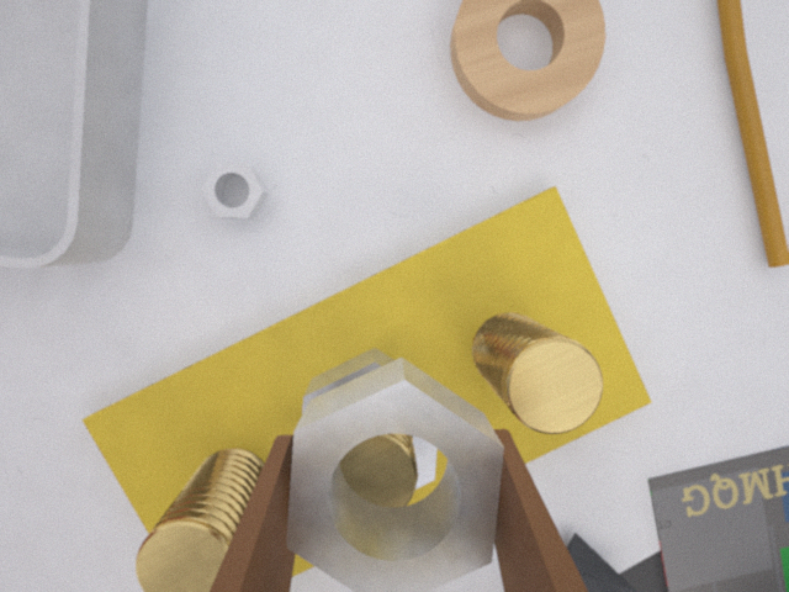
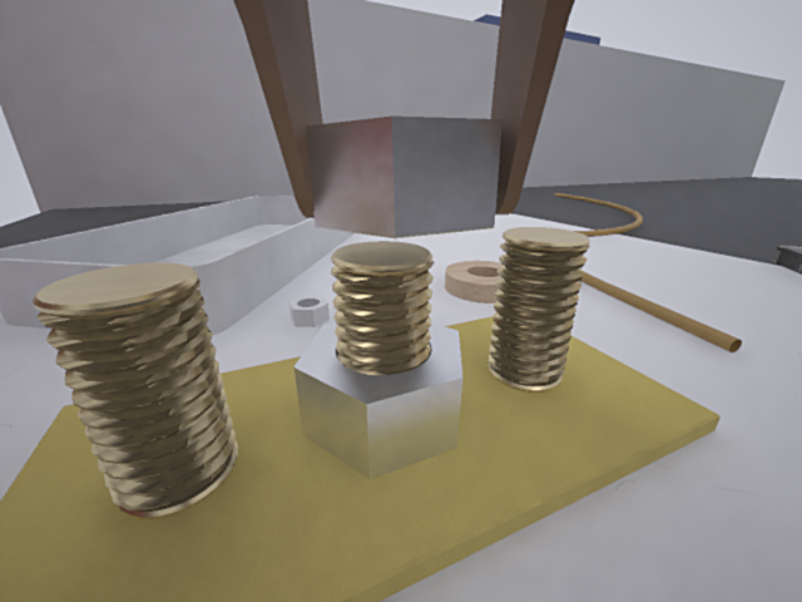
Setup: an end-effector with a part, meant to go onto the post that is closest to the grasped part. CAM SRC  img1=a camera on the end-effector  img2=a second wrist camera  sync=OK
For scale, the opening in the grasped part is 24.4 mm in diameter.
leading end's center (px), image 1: [393, 454]
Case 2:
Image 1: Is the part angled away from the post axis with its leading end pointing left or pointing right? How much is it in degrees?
right, 1°
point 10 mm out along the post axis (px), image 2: [381, 207]
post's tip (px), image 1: [368, 478]
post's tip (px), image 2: [382, 251]
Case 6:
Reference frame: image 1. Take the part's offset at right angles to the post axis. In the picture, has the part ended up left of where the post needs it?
No
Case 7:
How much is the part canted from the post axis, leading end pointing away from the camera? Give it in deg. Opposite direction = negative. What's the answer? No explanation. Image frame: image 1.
1
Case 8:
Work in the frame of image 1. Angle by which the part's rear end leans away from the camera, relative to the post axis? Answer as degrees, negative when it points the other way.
-1
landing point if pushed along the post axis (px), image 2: [407, 243]
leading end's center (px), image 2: [407, 220]
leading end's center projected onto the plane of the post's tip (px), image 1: [392, 444]
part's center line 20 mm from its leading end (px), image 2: [406, 129]
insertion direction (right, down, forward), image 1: [-0.04, -0.11, 0.99]
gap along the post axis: 6 mm
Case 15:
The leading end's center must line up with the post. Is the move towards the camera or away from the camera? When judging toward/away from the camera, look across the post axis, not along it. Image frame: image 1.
away
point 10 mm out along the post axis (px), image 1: [368, 499]
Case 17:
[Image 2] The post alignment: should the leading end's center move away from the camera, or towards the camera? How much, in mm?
towards, 8 mm
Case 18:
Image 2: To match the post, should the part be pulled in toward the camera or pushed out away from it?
Pulled in
